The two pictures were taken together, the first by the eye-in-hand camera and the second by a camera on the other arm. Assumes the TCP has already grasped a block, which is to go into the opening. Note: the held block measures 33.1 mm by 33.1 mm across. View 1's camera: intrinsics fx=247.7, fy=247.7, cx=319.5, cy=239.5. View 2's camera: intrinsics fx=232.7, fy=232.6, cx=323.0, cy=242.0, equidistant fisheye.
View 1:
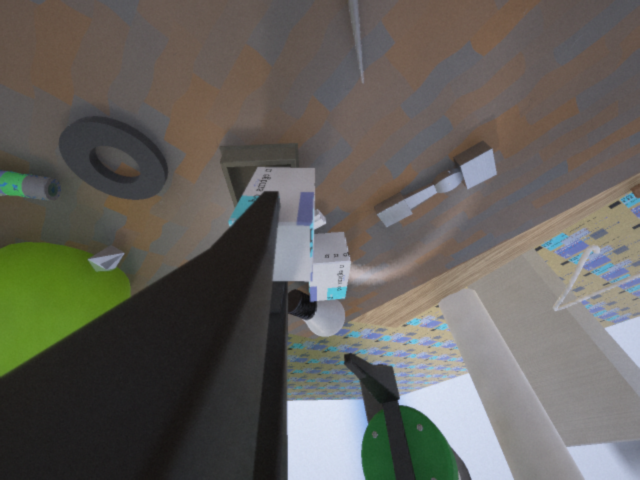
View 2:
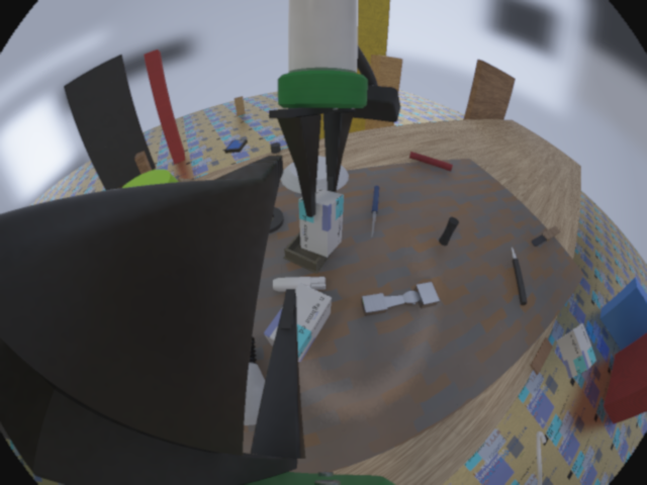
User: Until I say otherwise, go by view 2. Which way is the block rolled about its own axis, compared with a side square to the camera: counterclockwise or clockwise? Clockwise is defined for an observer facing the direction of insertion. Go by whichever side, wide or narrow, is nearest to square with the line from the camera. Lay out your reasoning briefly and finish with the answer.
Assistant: Across its tip, its midline runs from [309, 241] to [333, 249]
Square to the camera, that would run from [307, 245] to [335, 245]
So it's rolled about 30° clockwise
Final answer: clockwise
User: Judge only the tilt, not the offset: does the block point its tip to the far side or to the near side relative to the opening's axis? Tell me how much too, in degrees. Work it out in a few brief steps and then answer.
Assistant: Tip at [321, 245]
50 mm back along its center line: [321, 205]
If it were straight, that would be at [321, 211]
The difference has a component of 7.1 px to the far side
At about 0.64 px/mm, that's 7.1 / 0.64 = 11.1 mm
Its tail end leans asin(11.1 / 50) = 13° that way, so its tip points to the near side
Final answer: 13 degrees to the near side
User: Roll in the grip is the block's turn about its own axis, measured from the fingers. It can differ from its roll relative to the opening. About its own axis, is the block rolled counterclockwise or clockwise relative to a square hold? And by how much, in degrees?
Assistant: 1 degree clockwise
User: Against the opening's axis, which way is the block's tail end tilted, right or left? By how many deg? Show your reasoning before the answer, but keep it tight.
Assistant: Tip at [321, 245]
50 mm back along its center line: [321, 205]
If it were straight, that would be at [321, 211]
The difference has a component of 0.6 px right
At about 1.0 px/mm, that's 0.6 / 1.0 = 0.6 mm
Its tail end leans asin(0.6 / 50) = 1° that way, so its tip points left
Final answer: 1 degree right
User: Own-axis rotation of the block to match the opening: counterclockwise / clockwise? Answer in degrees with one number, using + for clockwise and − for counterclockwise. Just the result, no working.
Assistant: -1
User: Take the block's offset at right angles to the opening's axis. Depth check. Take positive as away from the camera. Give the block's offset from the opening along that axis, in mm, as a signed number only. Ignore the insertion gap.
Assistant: -6.8
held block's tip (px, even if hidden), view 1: [288, 193]
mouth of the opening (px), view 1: [264, 191]
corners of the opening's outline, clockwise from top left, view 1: [226, 167], [290, 164], [295, 211], [241, 214]
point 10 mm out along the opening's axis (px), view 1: [263, 201]
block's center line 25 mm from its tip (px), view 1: [283, 213]
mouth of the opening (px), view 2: [309, 243]
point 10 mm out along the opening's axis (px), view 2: [309, 238]
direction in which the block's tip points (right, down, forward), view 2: [-0.01, 0.82, 0.57]
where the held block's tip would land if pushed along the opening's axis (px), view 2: [321, 248]
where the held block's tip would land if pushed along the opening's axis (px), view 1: [288, 188]
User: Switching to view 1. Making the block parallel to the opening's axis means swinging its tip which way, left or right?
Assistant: left
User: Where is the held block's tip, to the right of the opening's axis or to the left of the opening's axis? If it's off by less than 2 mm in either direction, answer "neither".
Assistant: right
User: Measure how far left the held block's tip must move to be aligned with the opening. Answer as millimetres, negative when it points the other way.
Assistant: 15.0
